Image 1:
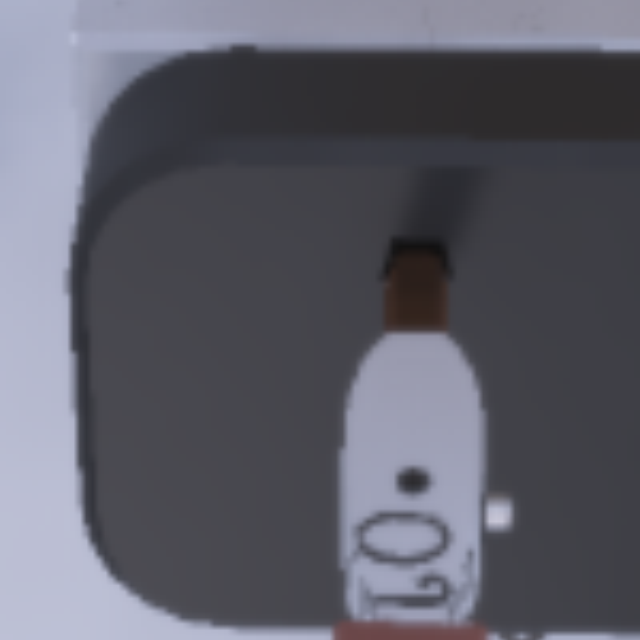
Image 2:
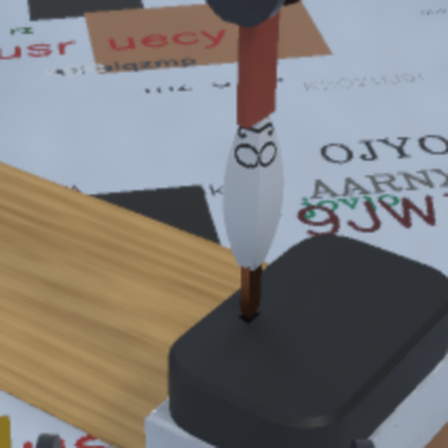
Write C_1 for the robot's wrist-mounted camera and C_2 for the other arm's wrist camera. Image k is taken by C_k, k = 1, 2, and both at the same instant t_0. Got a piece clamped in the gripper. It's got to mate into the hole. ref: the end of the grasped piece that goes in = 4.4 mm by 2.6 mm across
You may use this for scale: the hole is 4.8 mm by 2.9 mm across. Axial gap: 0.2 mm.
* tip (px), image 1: (417, 260)
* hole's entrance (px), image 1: (417, 259)
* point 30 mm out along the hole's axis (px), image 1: (412, 500)
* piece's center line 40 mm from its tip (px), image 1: (411, 593)
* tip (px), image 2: (248, 315)
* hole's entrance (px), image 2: (248, 315)
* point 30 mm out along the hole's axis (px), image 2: (253, 190)
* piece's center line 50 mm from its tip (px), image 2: (256, 93)
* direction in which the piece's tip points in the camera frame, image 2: [0.03, 0.74, 0.67]
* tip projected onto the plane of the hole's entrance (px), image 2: (248, 315)
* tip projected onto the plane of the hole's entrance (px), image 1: (417, 259)
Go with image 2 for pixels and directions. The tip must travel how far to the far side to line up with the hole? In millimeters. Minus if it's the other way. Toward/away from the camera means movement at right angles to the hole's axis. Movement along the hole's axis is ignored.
0.0
